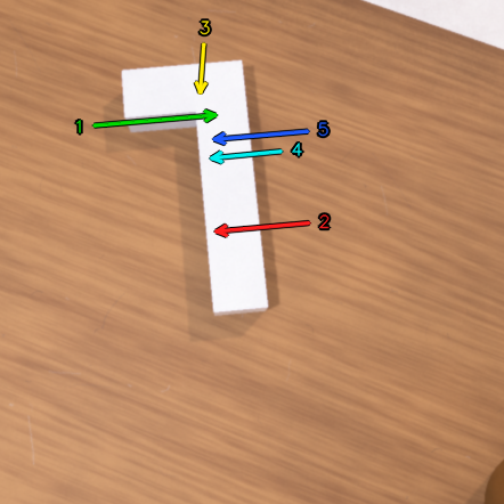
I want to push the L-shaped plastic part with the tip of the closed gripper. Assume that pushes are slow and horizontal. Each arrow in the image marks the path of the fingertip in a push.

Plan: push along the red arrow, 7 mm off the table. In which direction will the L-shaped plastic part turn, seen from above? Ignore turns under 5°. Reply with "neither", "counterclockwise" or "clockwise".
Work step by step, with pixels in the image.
The push goes from [308, 223] to [216, 231].
In the image, it goes mostly left.
The center of mass is at [213, 167].
The push's line passes below the center of mass.
Pushing left, below the center of mass, turns it clockwise.
Answer: clockwise
